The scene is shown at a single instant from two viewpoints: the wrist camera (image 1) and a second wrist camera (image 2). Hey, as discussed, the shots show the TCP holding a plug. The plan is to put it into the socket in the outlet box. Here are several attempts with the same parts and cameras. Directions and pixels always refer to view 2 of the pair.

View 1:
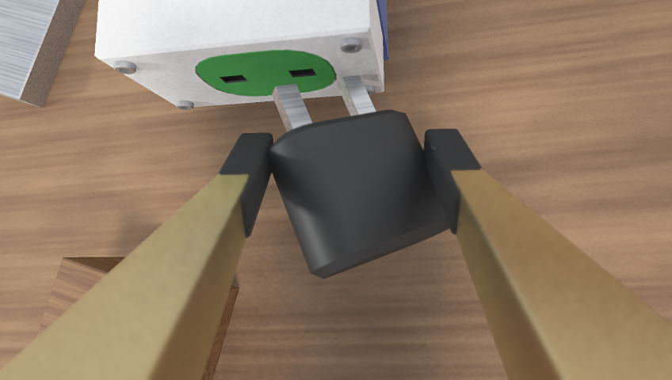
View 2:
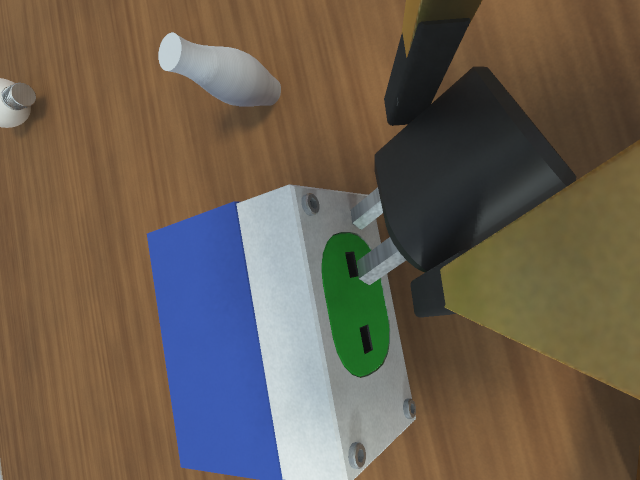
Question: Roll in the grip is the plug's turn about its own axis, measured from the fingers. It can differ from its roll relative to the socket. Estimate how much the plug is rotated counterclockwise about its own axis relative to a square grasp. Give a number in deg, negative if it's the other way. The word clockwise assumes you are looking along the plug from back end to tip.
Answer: -27
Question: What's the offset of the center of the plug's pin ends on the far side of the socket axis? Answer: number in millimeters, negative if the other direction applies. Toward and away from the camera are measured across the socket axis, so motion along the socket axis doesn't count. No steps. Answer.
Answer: -2.1
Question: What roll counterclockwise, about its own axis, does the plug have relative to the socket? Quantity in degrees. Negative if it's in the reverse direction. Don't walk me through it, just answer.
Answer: -37
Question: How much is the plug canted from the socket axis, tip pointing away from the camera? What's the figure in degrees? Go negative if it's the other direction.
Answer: 1
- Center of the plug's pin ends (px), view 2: (358, 245)
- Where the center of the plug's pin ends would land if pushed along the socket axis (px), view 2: (345, 248)
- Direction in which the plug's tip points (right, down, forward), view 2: [-0.67, 0.55, 0.50]

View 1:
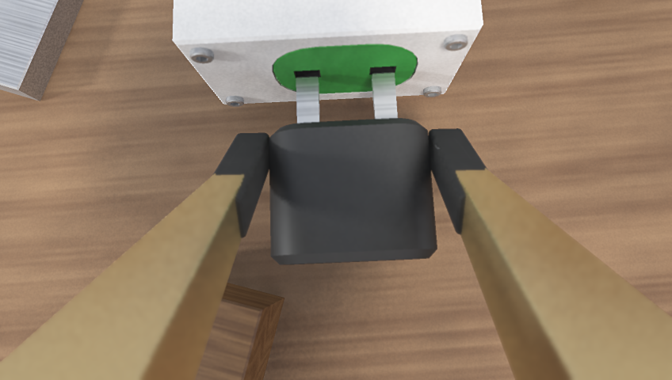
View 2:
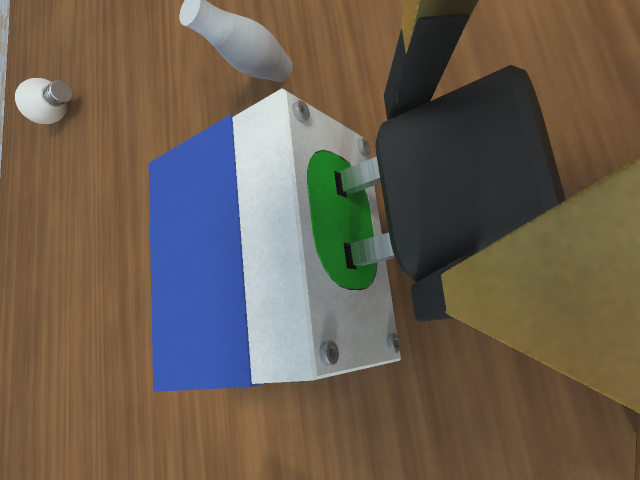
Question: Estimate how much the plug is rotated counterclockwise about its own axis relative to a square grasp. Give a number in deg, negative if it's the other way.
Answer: 0
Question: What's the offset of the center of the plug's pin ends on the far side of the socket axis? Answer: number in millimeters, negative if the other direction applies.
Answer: 0.0
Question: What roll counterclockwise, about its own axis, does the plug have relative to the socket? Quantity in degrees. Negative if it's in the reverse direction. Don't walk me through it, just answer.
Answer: 0
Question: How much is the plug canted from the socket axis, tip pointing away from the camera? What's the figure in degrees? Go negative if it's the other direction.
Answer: 0
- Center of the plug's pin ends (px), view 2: (349, 218)
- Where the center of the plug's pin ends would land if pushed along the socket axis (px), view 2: (345, 219)
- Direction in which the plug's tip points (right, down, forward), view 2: [-0.79, 0.24, 0.57]

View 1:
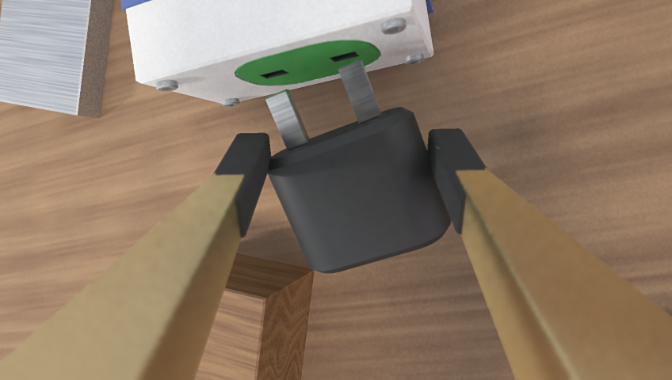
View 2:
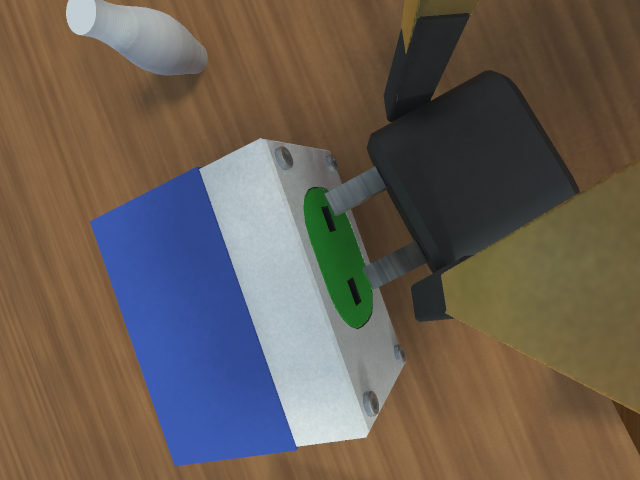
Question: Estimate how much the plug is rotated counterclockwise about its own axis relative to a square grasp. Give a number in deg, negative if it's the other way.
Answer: 9
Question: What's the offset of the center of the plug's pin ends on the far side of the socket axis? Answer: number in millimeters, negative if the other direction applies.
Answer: -7.1
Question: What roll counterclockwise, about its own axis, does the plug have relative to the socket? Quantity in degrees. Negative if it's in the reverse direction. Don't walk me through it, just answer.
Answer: -5
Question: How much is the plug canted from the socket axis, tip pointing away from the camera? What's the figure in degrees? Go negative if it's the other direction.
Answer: -18
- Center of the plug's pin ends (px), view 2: (347, 242)
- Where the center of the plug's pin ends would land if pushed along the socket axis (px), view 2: (329, 248)
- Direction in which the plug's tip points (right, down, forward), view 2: [-0.88, 0.47, 0.10]

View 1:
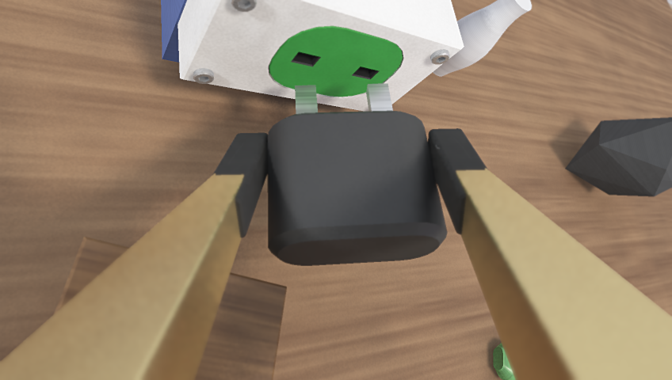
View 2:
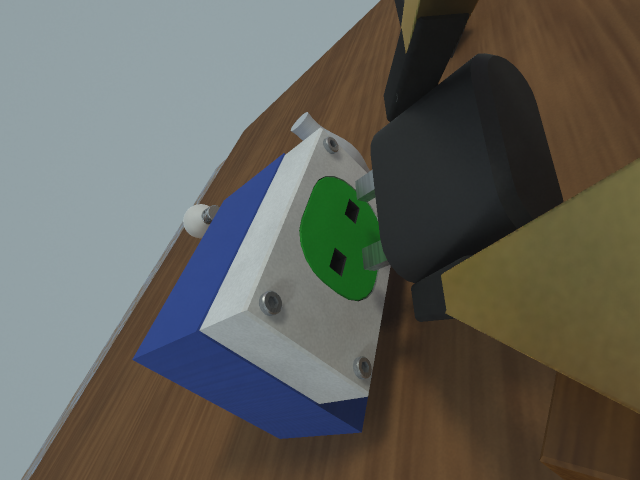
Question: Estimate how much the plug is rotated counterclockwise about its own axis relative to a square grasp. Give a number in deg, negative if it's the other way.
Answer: -5
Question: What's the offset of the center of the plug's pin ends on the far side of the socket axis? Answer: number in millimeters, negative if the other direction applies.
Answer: 0.1
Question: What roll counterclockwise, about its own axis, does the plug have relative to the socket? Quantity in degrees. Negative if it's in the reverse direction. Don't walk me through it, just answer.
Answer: 27
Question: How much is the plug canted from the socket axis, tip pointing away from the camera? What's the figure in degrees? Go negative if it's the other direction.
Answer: 11
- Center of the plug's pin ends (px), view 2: (363, 225)
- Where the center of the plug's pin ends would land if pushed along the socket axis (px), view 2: (345, 234)
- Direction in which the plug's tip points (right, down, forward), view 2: [-0.54, 0.31, 0.78]

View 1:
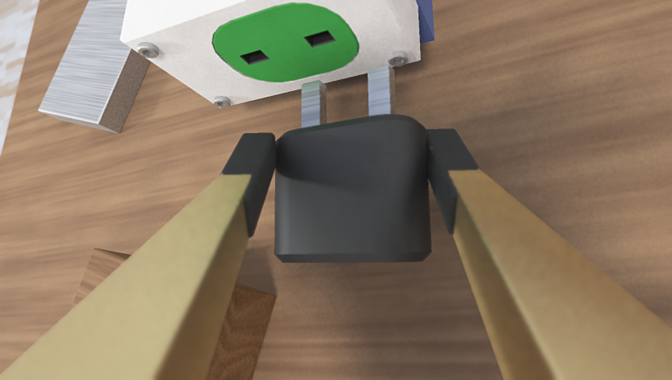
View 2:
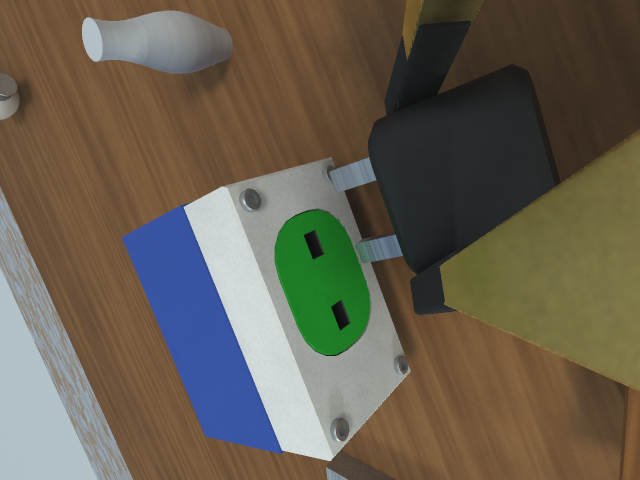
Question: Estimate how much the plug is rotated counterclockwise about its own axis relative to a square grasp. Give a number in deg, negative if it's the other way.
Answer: 27
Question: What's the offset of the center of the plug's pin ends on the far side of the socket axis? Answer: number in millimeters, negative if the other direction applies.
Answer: 7.1
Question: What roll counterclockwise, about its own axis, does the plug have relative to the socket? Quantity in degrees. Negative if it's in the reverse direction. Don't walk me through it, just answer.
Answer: 4
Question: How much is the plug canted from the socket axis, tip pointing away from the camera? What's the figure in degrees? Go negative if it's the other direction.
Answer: -10
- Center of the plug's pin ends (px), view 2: (348, 217)
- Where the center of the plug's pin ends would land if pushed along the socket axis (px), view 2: (329, 222)
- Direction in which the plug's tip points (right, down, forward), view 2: [-0.80, 0.21, 0.56]

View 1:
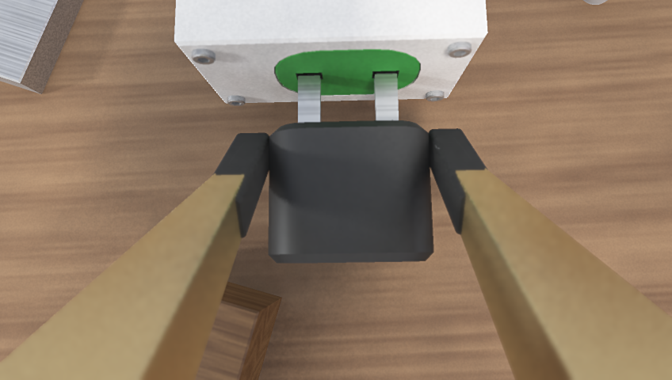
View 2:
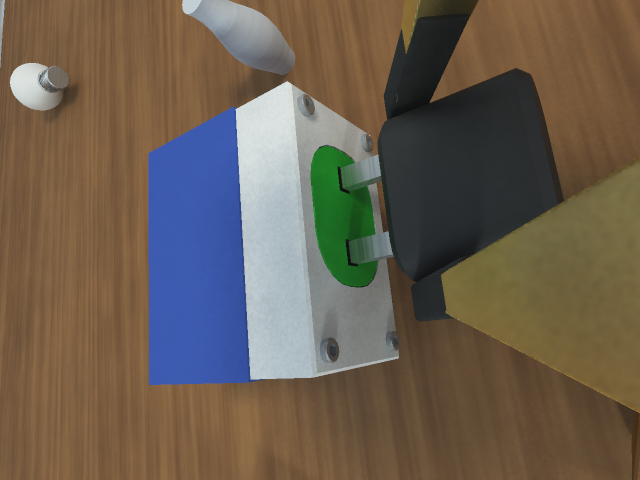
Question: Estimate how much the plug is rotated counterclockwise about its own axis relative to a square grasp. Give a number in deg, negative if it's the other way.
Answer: 0
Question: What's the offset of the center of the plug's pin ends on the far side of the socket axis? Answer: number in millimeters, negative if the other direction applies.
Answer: 0.0
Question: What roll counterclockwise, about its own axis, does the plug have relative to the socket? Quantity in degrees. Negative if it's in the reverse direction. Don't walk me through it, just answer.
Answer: 0
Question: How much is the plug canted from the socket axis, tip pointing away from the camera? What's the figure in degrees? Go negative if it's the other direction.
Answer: 0
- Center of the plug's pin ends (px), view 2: (348, 215)
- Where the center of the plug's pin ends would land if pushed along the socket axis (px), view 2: (347, 215)
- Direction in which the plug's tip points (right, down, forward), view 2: [-0.80, 0.21, 0.56]
